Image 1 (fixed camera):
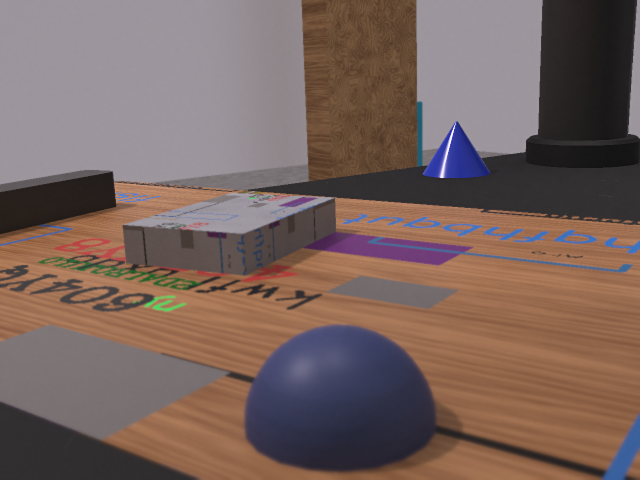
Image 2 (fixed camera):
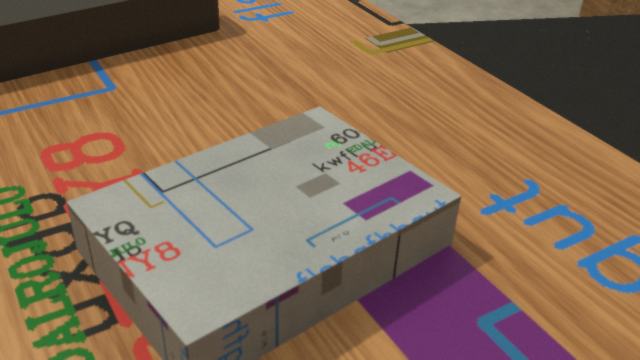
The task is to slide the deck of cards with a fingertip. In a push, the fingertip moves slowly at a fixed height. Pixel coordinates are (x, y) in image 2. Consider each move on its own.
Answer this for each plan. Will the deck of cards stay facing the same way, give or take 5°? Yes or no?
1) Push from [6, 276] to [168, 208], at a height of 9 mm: No
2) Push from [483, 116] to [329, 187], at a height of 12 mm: Yes
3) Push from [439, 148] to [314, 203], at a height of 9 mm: Yes
